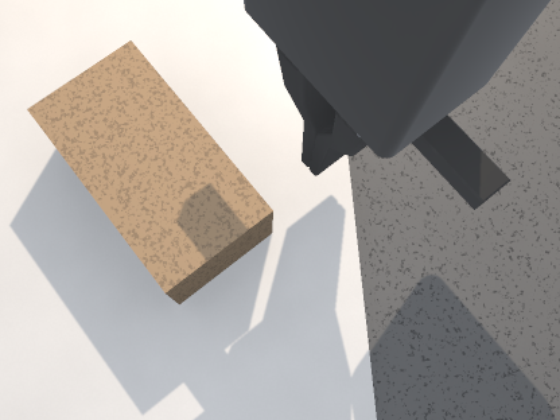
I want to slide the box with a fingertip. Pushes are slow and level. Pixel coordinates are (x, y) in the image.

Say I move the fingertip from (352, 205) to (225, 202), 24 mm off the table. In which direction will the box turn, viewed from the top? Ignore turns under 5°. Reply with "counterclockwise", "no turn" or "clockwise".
clockwise
